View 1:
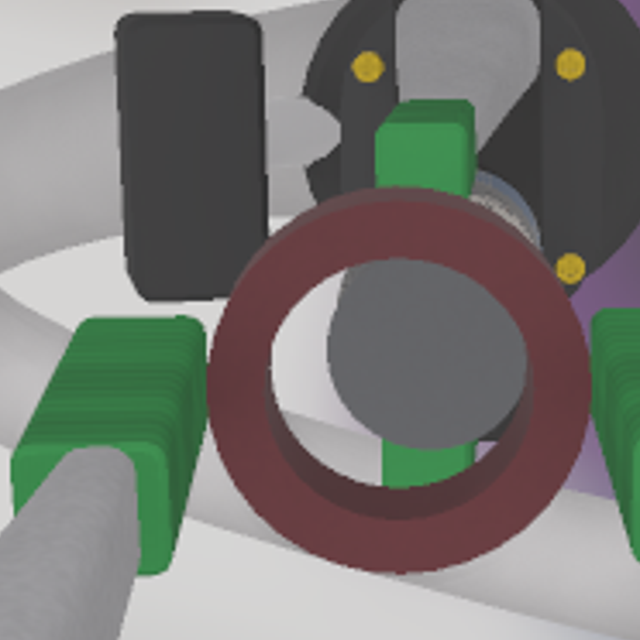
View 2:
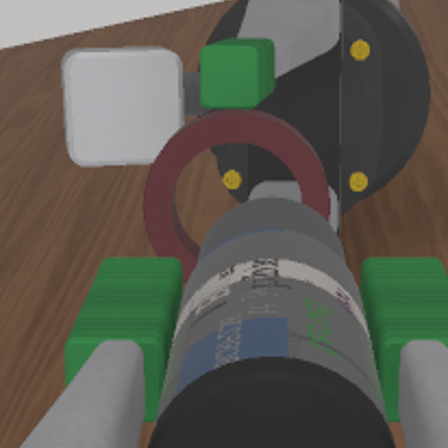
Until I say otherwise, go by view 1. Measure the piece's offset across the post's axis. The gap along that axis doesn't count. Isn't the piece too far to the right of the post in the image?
No

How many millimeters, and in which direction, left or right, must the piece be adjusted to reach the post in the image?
0.7 mm, right

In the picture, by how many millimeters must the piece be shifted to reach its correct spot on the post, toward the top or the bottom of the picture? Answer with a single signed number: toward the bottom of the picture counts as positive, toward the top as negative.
+5.4 mm

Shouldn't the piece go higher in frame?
No

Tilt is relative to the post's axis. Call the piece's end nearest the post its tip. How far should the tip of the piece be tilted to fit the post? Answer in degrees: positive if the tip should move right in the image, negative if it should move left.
+4.4°

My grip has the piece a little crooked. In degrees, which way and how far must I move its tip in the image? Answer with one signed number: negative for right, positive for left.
-4.4°

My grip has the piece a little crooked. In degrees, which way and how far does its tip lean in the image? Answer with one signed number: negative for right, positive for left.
4.4°
